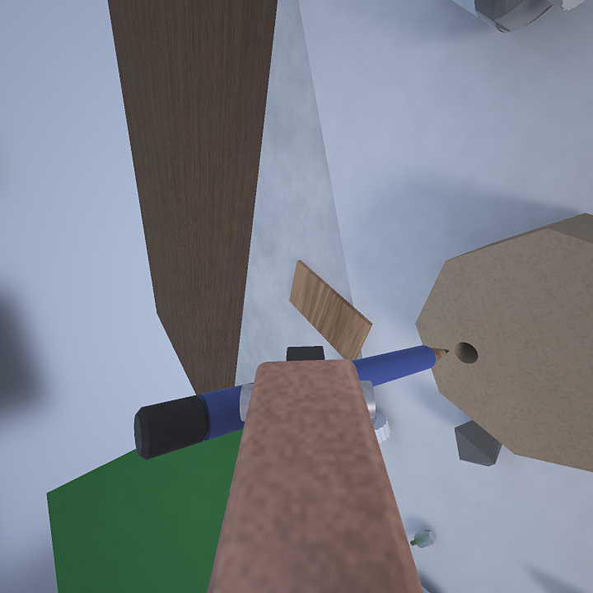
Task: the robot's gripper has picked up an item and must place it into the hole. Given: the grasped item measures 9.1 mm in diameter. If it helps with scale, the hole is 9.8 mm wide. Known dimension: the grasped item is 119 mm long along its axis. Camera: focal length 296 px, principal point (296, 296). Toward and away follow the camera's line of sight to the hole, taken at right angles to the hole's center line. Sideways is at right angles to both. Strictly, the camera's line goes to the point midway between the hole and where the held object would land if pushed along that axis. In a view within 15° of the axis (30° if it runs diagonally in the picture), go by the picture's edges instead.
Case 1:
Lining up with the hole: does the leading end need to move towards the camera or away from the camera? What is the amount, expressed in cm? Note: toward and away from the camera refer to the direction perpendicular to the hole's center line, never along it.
towards, 0.07 cm

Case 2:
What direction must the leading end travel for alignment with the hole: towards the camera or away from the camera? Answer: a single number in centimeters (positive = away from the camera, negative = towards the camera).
-0.07

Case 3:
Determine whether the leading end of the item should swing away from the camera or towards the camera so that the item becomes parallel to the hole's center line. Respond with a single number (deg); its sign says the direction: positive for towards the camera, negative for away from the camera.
12

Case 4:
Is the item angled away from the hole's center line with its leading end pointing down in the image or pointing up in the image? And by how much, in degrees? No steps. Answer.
down, 8 degrees

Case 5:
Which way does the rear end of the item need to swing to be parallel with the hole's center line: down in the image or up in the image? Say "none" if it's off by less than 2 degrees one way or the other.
down

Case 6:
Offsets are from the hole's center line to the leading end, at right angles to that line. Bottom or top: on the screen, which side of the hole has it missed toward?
top

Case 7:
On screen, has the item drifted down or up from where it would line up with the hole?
Up

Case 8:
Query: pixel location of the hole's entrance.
(465, 352)

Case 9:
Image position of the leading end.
(448, 350)

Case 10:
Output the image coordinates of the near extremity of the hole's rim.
(474, 347)

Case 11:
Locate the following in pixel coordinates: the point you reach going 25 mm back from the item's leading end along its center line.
(416, 359)

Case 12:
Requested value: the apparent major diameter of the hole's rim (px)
26 px

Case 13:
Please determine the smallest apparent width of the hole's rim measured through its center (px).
19 px

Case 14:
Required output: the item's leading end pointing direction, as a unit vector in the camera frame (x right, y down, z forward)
[0.79, -0.01, 0.62]

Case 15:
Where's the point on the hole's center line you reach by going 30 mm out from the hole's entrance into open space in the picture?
(426, 382)

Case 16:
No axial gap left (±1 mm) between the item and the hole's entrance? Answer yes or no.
no

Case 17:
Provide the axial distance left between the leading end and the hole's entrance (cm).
0.70 cm

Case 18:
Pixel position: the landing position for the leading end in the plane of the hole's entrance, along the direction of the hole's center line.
(456, 344)

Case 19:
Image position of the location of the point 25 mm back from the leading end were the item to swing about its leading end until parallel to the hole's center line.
(413, 374)
